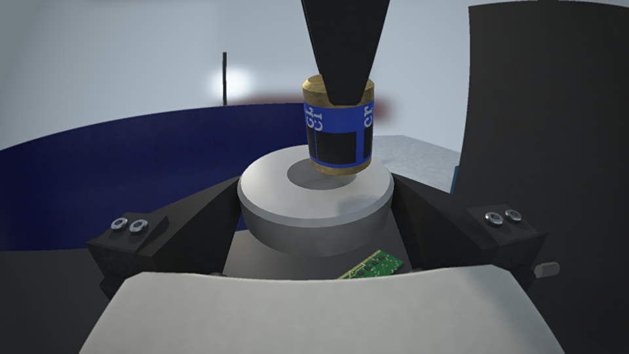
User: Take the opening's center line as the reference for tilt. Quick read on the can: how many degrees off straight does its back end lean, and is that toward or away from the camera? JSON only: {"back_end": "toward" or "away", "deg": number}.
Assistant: {"back_end": "toward", "deg": 7}
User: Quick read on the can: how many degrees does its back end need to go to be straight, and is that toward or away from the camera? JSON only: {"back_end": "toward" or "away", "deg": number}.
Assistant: {"back_end": "away", "deg": 7}
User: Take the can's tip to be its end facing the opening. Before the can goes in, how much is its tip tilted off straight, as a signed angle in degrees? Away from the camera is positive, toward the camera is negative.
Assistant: +7°
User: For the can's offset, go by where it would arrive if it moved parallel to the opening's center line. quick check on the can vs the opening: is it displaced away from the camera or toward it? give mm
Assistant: toward the camera, 6.8 mm
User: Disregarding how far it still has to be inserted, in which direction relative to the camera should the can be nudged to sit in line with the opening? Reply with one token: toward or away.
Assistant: away
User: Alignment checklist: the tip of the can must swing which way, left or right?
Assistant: left
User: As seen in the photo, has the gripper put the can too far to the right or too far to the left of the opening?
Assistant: It has put it too far to the right.
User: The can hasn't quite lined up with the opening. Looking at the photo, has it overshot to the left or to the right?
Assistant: It has overshot to the right.
